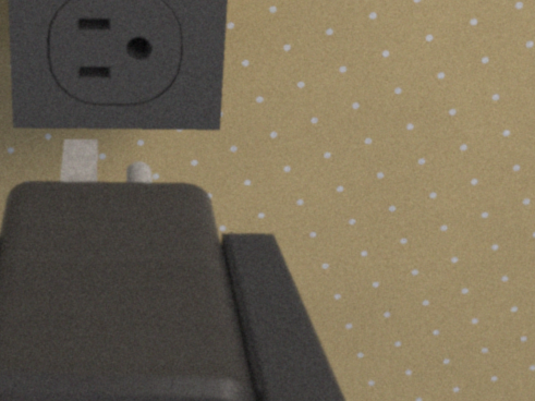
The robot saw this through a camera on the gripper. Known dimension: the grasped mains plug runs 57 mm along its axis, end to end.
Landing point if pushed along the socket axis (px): (105, 80)

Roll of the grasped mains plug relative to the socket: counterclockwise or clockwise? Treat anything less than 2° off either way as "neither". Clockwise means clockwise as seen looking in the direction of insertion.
neither

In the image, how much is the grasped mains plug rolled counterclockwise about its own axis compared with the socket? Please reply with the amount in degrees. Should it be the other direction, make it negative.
1

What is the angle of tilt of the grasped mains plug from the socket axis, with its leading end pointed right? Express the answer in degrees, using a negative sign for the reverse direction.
1

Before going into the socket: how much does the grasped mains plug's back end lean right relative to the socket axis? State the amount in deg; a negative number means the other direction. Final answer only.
-1
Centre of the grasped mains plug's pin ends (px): (108, 170)

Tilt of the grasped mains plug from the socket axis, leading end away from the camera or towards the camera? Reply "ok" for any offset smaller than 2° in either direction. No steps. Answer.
Towards

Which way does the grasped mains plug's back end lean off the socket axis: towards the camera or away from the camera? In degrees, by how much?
Away, 4°
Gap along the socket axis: 41.0 mm

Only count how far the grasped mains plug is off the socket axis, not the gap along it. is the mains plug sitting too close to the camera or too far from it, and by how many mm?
too far from the camera, 8.3 mm

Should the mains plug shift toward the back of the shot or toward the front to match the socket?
Toward the front
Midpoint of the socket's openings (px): (114, 49)
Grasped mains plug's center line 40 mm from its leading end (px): (108, 342)

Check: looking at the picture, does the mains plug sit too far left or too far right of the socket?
Too far left

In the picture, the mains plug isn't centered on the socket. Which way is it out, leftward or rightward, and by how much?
Leftward, 2.6 mm
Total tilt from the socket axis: 4°
